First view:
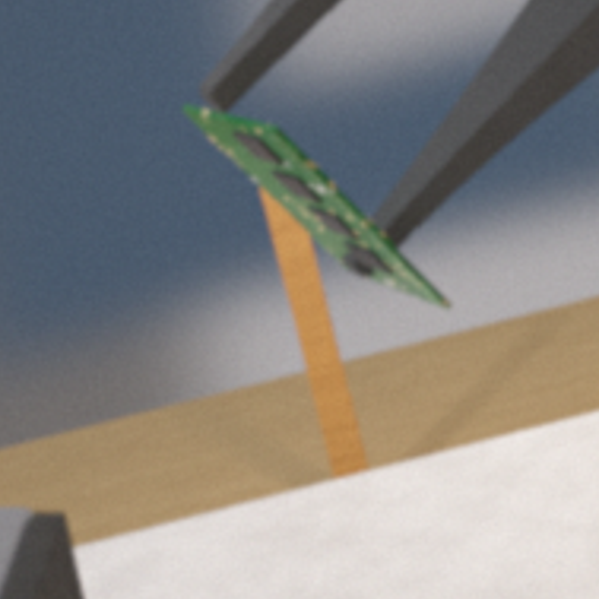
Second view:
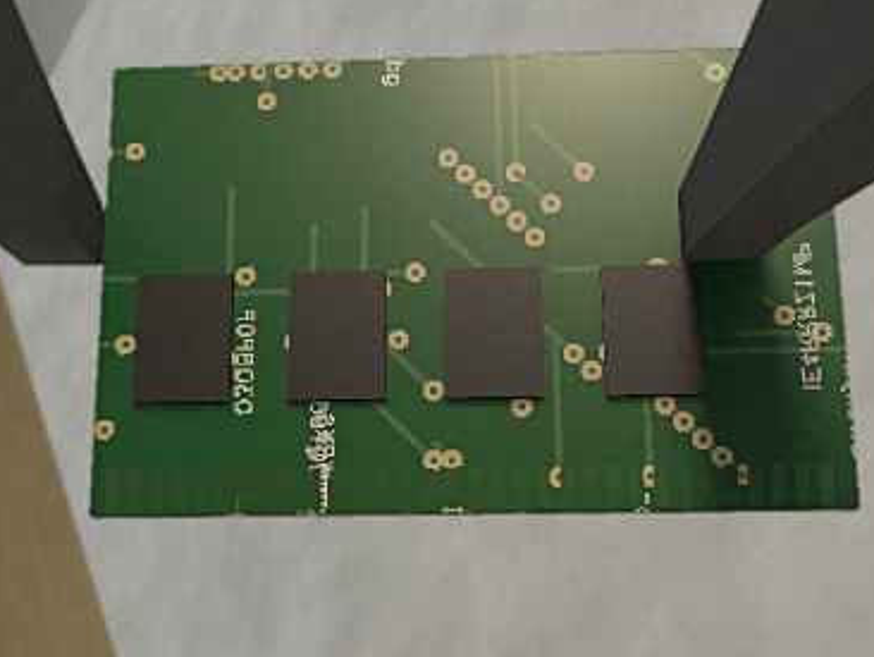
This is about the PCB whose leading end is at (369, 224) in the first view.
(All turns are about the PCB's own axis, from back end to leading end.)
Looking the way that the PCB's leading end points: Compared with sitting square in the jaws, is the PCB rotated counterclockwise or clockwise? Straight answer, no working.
clockwise

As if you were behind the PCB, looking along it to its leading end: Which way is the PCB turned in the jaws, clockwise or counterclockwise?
clockwise

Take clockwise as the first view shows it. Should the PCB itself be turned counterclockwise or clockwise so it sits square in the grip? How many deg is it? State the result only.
clockwise, 5 deg

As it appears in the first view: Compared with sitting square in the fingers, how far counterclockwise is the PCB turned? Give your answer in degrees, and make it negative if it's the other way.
5
